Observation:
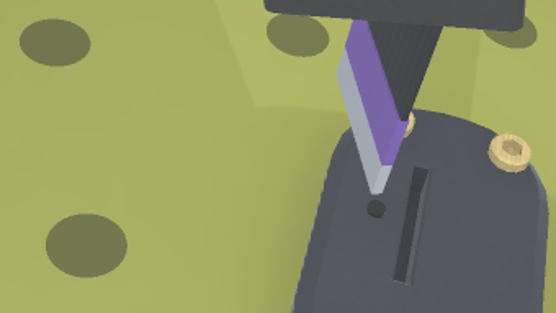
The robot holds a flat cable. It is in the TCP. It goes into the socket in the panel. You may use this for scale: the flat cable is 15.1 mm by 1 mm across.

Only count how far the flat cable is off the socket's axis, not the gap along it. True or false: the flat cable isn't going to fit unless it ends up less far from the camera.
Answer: False

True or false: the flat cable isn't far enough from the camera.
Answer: True

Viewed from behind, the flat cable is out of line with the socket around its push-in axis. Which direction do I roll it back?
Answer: Clockwise

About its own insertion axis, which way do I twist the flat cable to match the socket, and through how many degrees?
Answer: Clockwise, through 24 degrees.

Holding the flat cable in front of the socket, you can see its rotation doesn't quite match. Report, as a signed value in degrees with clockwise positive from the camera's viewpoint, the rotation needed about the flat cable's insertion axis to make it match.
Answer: +24 degrees

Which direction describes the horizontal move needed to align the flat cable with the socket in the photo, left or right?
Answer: Right

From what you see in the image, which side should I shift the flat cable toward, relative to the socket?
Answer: The right
